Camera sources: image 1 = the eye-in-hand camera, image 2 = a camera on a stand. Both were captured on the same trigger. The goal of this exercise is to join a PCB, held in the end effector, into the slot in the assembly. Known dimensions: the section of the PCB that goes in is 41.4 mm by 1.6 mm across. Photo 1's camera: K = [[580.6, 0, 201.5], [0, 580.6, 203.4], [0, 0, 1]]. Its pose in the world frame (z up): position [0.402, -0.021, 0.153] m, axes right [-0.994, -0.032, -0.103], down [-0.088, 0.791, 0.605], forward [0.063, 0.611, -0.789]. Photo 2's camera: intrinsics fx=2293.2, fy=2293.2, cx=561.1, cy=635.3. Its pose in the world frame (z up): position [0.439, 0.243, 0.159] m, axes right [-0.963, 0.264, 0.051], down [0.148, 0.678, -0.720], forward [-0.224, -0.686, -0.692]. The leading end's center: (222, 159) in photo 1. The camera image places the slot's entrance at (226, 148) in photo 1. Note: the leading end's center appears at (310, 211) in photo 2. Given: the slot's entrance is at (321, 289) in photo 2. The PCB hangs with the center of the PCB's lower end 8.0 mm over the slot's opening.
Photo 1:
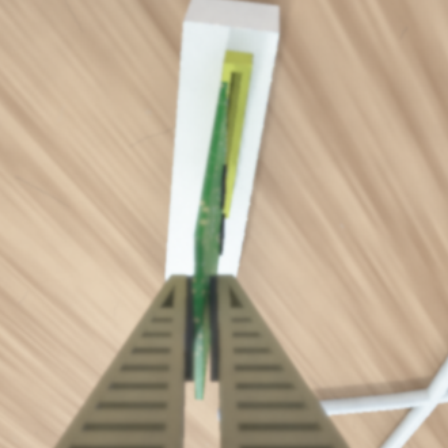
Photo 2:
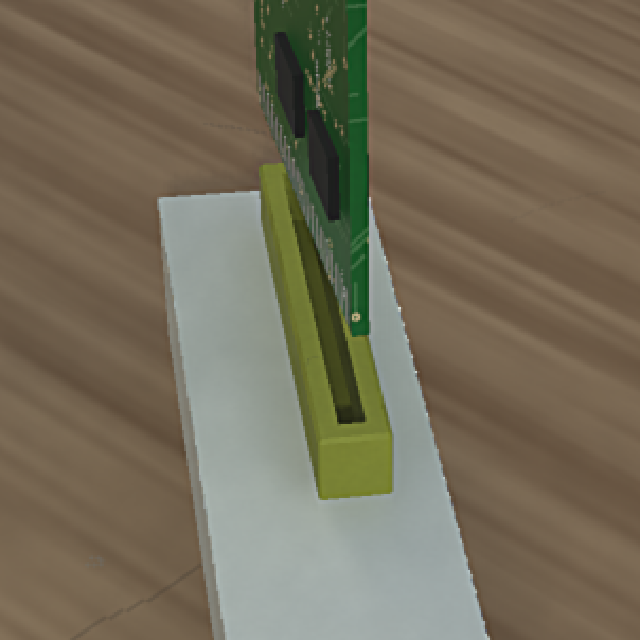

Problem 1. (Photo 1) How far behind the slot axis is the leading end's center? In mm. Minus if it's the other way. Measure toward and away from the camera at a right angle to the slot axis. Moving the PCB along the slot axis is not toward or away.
-2
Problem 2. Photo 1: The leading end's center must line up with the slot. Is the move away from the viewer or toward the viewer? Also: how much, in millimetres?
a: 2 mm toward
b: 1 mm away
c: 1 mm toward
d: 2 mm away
d
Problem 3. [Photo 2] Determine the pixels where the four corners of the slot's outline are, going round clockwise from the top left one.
(281, 173), (306, 171), (366, 422), (338, 424)
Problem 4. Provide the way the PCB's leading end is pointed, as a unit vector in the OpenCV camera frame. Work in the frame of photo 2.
[-0.05, 0.72, 0.69]
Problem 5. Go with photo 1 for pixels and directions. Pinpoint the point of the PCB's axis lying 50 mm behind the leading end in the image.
(200, 313)
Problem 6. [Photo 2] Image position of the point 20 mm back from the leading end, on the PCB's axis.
(304, 24)
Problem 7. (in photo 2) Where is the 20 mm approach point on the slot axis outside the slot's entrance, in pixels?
(316, 110)
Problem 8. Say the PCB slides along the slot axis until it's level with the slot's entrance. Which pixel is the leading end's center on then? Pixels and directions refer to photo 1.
(224, 142)
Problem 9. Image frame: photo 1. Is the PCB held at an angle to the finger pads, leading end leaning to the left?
No
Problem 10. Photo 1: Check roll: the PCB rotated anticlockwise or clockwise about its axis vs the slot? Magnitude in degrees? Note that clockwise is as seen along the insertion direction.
Anticlockwise, 5°
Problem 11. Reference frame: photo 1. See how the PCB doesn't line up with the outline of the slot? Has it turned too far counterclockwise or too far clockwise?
counterclockwise
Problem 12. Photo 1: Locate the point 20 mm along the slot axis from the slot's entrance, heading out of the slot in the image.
(220, 194)
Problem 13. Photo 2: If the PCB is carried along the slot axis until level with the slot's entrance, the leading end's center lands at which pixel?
(312, 279)
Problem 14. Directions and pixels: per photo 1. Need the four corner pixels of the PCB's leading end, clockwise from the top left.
(220, 81), (227, 82), (223, 224), (217, 224)
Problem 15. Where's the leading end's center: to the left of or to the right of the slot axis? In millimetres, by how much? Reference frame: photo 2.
Left, 1 mm
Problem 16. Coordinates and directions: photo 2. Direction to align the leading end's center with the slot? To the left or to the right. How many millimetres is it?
Right, 1 mm
